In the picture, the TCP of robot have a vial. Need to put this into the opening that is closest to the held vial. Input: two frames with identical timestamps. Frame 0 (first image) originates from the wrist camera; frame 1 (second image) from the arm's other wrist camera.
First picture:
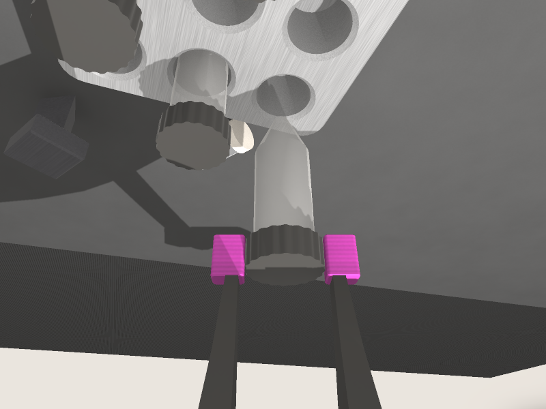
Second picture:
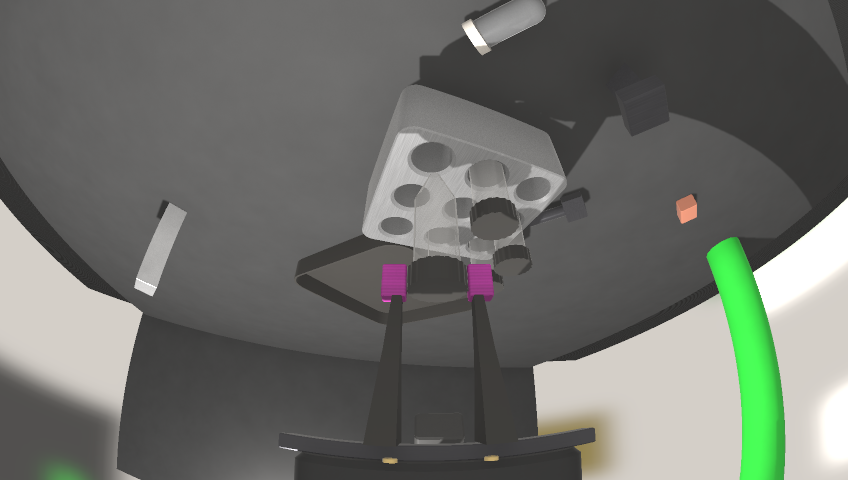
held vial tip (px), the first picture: (281, 120)
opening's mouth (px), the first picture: (283, 99)
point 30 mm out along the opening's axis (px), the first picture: (285, 153)
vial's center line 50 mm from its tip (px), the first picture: (283, 224)
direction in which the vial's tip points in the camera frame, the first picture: [0.00, -0.84, 0.55]
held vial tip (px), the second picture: (434, 175)
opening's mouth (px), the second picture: (431, 160)
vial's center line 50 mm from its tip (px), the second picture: (436, 255)
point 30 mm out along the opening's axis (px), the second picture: (432, 200)
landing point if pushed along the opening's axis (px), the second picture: (434, 160)
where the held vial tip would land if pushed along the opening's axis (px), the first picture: (280, 99)
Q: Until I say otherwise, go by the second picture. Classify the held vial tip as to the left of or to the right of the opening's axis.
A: right
